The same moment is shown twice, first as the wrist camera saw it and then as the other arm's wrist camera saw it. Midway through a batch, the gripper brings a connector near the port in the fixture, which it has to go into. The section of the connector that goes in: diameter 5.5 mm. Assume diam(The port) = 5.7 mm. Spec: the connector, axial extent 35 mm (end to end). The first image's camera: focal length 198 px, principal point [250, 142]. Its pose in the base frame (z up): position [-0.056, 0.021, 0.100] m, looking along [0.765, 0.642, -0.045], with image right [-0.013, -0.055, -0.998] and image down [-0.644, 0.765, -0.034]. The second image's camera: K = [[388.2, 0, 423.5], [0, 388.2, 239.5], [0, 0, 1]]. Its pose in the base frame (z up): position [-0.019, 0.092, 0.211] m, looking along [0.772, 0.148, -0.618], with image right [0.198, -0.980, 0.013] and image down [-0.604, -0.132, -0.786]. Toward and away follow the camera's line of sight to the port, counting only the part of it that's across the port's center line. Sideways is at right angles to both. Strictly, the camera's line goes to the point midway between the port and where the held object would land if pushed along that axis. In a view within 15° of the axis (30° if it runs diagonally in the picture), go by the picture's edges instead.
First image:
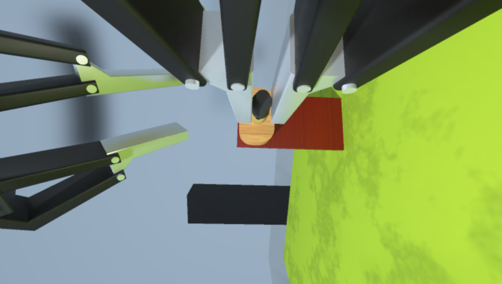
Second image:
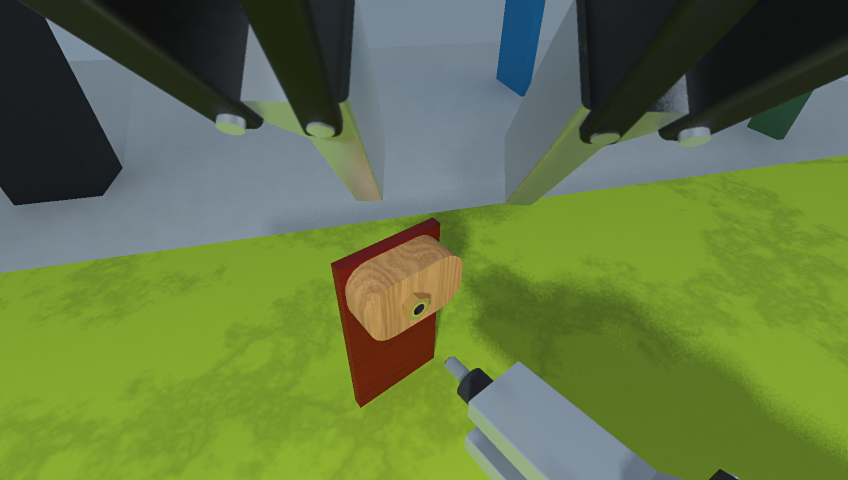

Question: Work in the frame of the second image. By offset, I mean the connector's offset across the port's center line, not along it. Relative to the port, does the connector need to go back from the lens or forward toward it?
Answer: Back from the lens, 5 mm.
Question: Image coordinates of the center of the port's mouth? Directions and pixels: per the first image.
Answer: [258, 116]
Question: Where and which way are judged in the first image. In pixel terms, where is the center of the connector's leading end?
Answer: [259, 115]
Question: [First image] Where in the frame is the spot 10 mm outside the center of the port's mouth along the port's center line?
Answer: [259, 112]
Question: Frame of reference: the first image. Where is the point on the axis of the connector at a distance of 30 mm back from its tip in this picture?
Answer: [262, 99]
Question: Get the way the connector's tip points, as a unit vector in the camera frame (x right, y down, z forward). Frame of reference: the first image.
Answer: [-0.01, 0.18, 0.98]
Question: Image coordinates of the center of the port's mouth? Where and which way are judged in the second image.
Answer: [419, 309]
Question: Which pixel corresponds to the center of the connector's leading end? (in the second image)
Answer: [448, 361]
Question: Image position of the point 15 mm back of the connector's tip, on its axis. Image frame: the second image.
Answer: [477, 389]
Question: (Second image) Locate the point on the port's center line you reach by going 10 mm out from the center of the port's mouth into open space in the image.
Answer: [434, 324]
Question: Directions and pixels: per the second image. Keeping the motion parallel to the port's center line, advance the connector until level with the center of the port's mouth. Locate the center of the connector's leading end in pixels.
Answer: [404, 315]
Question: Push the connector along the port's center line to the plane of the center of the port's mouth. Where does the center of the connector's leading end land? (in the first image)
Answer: [256, 125]
